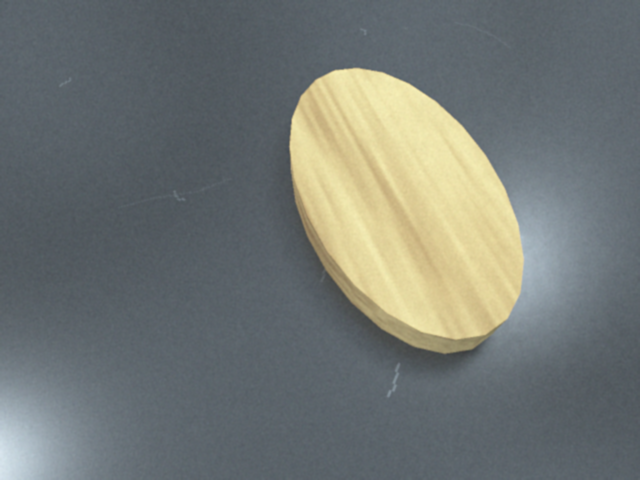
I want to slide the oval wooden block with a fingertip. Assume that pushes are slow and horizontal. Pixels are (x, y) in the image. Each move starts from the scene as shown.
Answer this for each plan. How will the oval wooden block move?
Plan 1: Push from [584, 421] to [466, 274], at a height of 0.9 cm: It slides along with almost no turn.
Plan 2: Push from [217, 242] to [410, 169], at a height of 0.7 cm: It slides, and turns clockwise by about 40° (seen from above).
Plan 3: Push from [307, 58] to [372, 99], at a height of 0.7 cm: It slides, and turns clockwise by about 10° (seen from above).
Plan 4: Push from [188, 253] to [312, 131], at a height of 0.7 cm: It slides, and turns clockwise by about 20° (seen from above).
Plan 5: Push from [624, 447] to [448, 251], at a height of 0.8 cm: It slides along with almost no turn.
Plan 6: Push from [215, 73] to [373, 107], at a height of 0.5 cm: It slides, and turns clockwise by about 20° (seen from above).
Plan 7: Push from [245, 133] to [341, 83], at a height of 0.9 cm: It slides, and turns clockwise by about 20° (seen from above).
